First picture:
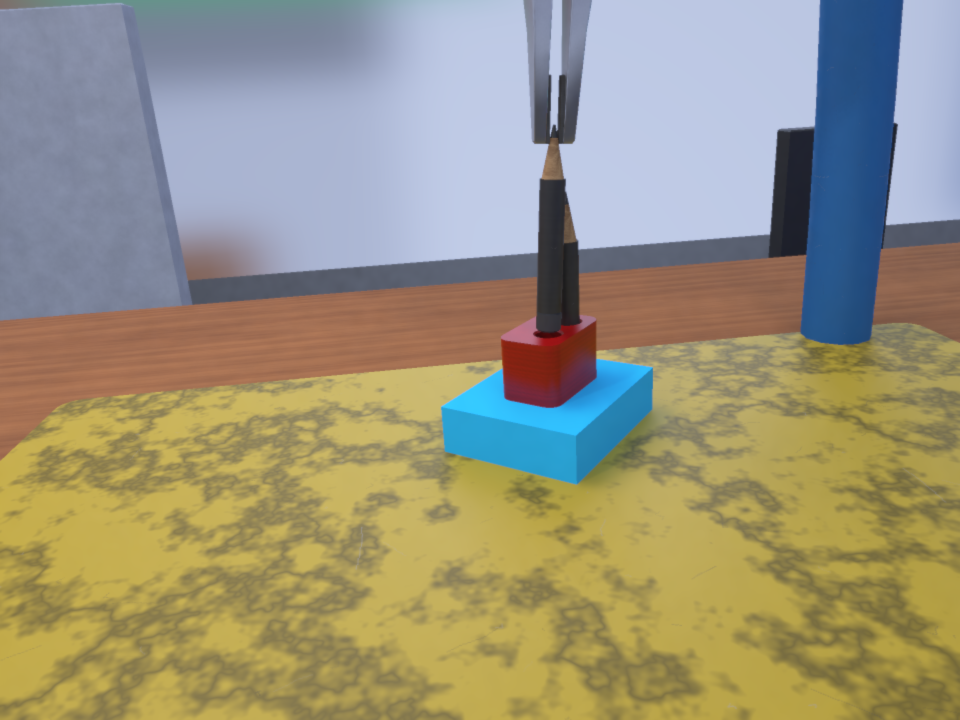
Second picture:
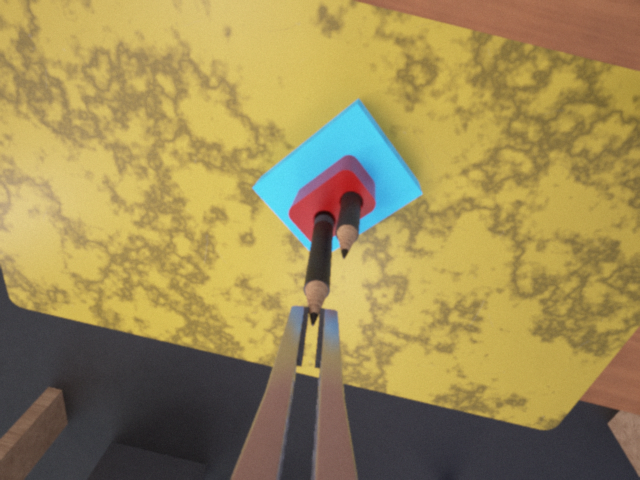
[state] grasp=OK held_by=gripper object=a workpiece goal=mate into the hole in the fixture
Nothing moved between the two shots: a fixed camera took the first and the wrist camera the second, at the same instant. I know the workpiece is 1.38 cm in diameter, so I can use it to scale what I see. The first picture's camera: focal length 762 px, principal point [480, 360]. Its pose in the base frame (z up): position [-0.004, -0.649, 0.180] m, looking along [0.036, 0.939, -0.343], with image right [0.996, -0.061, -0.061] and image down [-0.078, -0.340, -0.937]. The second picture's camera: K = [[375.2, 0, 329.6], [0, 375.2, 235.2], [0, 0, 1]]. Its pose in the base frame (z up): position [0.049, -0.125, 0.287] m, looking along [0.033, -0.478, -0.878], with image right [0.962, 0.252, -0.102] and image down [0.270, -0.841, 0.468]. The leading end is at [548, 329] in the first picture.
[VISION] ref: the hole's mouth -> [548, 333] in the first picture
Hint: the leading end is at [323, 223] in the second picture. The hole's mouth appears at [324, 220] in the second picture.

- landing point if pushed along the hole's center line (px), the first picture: [548, 333]
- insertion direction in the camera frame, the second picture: [0.10, -0.47, 0.88]
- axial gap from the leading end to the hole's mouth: 2.4 mm
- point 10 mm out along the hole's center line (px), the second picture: [322, 226]
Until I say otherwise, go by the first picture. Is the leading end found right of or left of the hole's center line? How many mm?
right, 0.2 mm
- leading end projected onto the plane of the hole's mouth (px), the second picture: [324, 221]
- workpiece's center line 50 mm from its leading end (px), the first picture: [550, 240]
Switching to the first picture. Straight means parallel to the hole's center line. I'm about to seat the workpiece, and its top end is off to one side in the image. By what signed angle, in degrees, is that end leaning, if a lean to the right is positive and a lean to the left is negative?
3°
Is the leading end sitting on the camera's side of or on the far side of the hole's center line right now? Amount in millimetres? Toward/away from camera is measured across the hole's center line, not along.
camera's side, 0.7 mm
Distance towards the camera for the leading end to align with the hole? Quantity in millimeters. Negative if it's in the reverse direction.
-0.7
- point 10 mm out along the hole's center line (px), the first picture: [547, 316]
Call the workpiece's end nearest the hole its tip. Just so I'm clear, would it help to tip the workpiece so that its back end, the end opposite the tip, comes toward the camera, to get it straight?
Yes
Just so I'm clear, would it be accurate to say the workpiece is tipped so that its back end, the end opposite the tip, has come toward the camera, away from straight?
No
